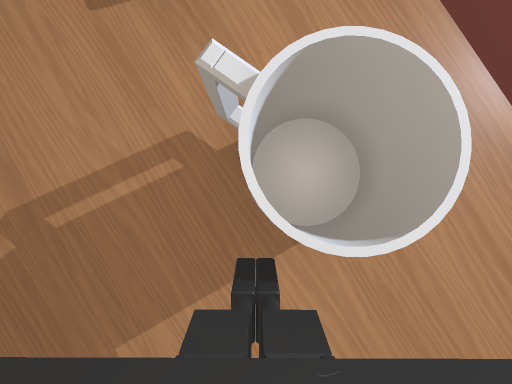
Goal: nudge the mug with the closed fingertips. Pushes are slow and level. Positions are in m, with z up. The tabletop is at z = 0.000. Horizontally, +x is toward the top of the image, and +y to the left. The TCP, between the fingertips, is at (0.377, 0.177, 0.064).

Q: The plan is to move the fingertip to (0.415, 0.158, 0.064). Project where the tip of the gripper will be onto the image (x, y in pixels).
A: (295, 198)

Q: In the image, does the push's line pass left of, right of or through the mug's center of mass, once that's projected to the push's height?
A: Through it

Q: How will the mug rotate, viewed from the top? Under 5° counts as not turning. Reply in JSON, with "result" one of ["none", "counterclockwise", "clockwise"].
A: {"result": "none"}
